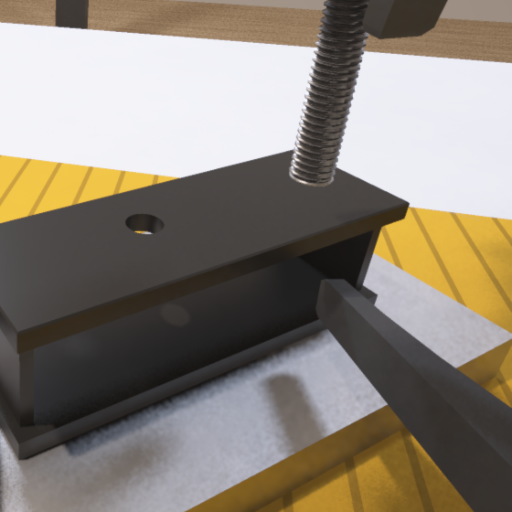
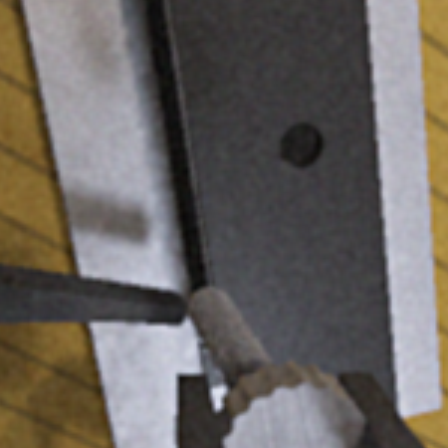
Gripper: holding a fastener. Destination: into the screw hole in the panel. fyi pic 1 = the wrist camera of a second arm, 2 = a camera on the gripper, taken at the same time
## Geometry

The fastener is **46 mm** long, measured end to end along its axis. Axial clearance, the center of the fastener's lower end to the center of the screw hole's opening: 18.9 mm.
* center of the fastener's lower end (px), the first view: (310, 177)
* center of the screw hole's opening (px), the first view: (144, 223)
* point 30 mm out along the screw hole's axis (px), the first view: (158, 95)
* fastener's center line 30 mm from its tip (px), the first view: (346, 16)
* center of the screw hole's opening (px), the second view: (301, 145)
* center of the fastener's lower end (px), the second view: (208, 308)
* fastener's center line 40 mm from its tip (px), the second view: (280, 427)
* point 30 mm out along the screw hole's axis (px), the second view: (363, 196)
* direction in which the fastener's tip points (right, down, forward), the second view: [-0.14, -0.32, 0.94]
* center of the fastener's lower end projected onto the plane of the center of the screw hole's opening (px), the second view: (185, 266)
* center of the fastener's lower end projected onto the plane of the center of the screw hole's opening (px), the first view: (289, 259)

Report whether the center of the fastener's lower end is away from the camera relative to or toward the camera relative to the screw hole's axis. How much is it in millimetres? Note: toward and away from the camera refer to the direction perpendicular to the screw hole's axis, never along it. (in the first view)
toward, 3.9 mm

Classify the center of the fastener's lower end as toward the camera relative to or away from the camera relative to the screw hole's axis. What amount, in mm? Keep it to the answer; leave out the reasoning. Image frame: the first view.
toward, 3.9 mm

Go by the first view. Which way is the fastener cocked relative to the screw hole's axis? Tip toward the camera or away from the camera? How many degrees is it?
away, 1°
